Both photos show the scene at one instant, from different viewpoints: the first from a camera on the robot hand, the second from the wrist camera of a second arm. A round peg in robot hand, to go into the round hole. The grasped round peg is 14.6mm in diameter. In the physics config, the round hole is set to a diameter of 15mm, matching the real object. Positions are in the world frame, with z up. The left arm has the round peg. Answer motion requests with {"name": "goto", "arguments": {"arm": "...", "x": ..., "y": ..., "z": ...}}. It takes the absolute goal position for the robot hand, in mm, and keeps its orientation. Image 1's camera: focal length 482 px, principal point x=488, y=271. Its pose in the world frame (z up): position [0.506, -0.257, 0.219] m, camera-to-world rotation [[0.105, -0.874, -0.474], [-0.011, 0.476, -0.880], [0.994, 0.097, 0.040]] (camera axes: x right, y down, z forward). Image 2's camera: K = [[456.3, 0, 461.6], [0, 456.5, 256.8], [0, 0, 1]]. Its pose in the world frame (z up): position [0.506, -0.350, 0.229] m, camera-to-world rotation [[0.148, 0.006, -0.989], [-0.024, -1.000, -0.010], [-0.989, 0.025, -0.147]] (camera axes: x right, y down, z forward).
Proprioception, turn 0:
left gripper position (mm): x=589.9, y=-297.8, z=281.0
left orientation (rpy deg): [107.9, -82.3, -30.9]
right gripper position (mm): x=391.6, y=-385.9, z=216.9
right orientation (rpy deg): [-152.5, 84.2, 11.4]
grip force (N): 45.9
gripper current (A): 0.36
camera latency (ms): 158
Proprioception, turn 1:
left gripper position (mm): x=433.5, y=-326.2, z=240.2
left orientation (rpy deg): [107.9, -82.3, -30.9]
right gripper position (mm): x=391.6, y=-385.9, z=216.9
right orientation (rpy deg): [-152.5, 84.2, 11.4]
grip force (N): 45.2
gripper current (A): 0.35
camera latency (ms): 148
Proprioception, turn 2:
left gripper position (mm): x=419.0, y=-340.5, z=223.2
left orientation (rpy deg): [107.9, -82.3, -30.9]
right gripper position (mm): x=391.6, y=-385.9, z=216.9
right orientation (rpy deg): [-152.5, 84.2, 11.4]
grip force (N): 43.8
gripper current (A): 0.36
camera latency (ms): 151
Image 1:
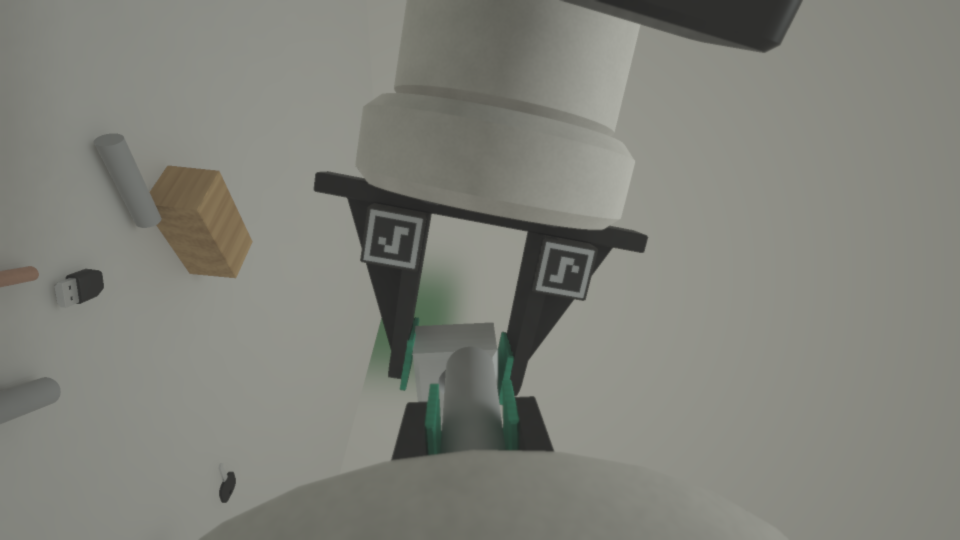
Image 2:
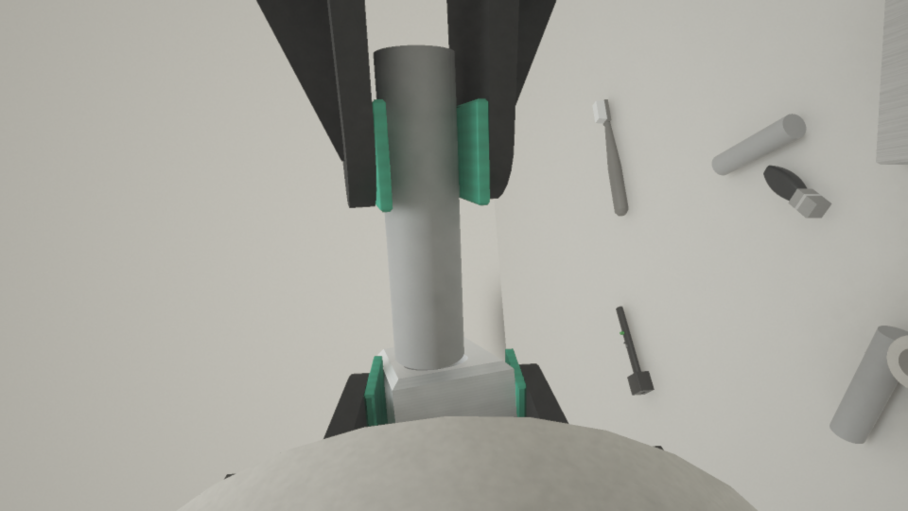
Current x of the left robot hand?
419.0 mm
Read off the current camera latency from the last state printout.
151 ms
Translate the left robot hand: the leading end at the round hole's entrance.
{"name": "goto", "arguments": {"arm": "left", "x": 409.6, "y": -344.5, "z": 221.2}}
